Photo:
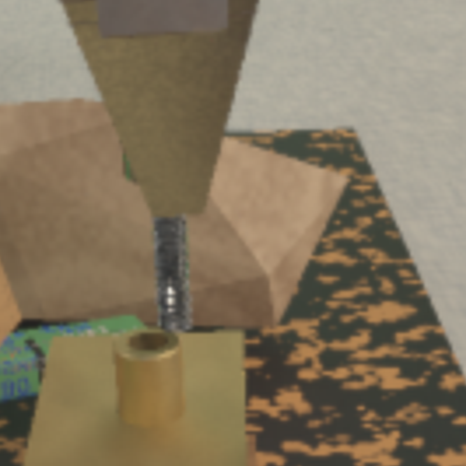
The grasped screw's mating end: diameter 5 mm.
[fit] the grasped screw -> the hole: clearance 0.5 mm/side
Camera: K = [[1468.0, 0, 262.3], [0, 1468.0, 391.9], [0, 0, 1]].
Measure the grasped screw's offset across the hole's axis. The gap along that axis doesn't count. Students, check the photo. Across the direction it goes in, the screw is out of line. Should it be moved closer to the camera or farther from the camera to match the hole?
Closer
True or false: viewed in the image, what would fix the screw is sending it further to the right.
False
